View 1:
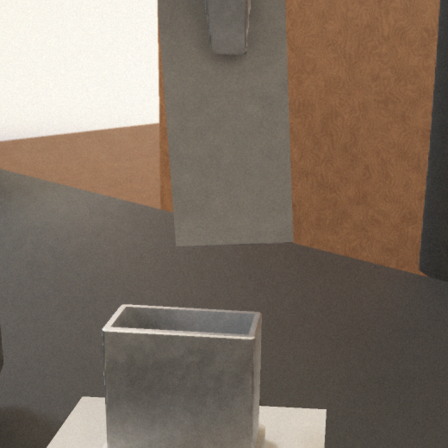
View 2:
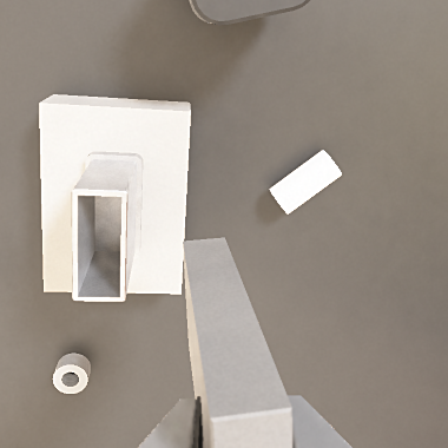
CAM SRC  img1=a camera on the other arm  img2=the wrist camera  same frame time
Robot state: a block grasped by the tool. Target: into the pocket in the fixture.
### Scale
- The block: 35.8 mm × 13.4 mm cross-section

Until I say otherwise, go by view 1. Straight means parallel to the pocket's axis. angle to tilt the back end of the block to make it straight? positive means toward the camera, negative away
+3°

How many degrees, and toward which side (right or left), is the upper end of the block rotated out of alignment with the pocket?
4° to the left

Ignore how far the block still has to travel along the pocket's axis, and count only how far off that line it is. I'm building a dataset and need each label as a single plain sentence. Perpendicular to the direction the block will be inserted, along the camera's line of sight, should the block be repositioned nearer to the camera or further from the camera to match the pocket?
It should be repositioned nearer to the camera.

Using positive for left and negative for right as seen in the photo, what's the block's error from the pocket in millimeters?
-15 mm
